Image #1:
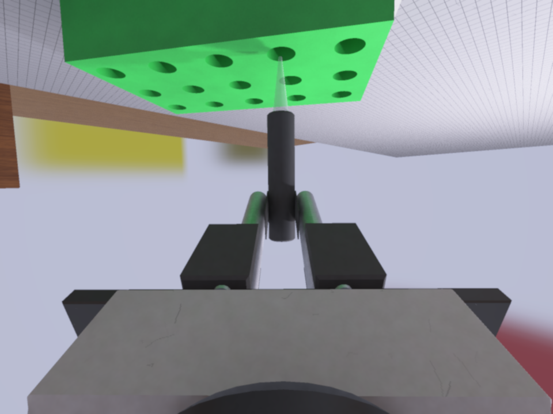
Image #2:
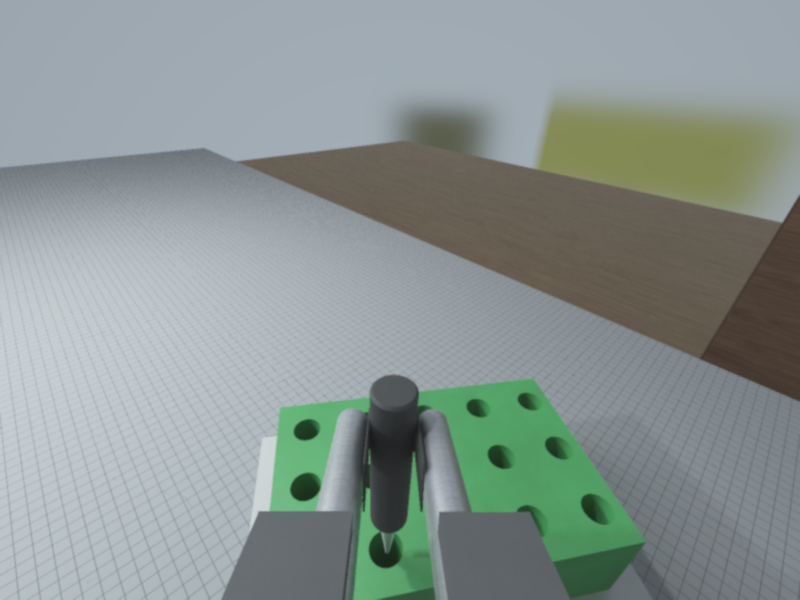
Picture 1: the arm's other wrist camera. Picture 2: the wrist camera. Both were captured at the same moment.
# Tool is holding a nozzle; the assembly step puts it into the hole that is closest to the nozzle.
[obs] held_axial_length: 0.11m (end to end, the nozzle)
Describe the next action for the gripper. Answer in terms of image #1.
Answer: It's lined up and straight, so push it straight in.
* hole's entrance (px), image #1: (281, 54)
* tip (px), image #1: (280, 57)
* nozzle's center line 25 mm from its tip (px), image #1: (280, 100)
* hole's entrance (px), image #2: (385, 548)
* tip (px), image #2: (387, 551)
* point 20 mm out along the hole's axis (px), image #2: (386, 527)
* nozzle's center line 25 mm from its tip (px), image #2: (388, 524)
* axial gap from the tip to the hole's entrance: 2.6 mm
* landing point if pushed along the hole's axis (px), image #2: (387, 553)
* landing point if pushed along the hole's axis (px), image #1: (280, 52)
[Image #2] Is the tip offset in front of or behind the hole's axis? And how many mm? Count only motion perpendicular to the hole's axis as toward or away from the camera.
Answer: 2.2 mm in front
